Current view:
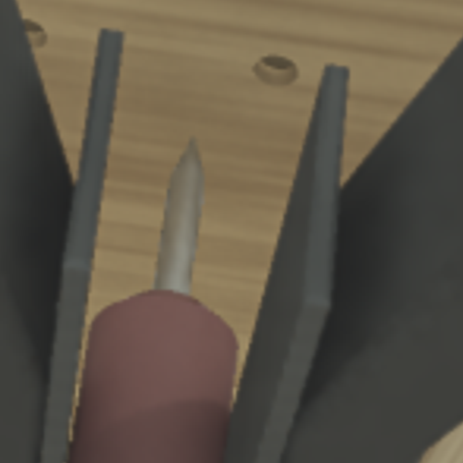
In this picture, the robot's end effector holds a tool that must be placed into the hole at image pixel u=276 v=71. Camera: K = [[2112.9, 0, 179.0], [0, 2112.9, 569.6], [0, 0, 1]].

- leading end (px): (193, 138)
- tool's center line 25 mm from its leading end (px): (148, 448)
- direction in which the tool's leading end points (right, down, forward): [0.12, -0.88, 0.47]
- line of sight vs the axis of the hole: 48°
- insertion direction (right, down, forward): [0.14, -0.86, 0.48]
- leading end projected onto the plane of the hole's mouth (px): (198, 112)
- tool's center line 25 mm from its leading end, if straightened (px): (137, 443)
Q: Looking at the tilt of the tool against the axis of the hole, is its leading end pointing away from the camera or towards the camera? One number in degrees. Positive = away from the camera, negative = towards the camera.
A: -1
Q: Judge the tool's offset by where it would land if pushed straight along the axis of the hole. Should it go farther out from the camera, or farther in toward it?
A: Farther in toward the camera, 5.4 mm.
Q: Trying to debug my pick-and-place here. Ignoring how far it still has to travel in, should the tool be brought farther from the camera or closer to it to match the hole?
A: Closer
